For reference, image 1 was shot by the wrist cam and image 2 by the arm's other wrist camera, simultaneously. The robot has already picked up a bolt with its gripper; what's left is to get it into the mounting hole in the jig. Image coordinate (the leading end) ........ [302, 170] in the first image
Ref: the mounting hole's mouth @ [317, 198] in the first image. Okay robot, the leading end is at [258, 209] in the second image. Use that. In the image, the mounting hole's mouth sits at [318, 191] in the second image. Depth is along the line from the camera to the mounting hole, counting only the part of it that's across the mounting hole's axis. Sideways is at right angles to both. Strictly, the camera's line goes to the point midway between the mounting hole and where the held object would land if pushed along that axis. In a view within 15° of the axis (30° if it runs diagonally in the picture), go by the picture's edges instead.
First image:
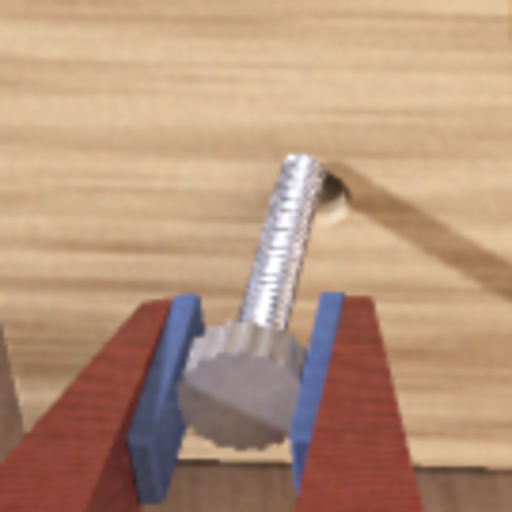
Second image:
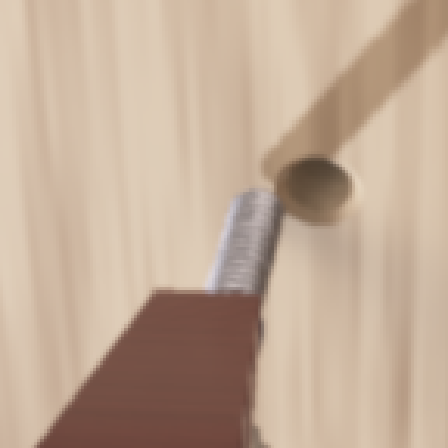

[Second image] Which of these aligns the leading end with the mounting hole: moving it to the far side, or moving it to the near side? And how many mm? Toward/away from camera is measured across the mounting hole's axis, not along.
Near side, 2 mm
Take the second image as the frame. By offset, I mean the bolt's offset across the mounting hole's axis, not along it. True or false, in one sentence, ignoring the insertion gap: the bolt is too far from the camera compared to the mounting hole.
True, it is too far from the camera.
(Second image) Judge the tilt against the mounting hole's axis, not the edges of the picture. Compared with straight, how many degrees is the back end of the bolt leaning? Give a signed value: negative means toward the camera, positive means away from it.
-4°
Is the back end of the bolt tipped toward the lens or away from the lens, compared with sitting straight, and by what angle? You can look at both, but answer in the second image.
Toward the lens, 4°
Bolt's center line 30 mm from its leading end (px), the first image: [256, 347]
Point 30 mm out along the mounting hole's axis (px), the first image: [253, 373]
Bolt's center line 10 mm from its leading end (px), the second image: [240, 275]
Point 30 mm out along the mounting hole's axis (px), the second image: [269, 428]
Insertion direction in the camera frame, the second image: [-0.02, -0.52, 0.85]
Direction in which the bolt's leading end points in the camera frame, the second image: [-0.03, -0.46, 0.89]
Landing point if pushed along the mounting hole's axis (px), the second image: [261, 195]
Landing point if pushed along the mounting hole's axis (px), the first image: [306, 161]
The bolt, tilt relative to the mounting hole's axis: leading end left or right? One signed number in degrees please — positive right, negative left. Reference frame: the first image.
-4
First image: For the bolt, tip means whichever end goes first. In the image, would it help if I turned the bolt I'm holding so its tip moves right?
Yes
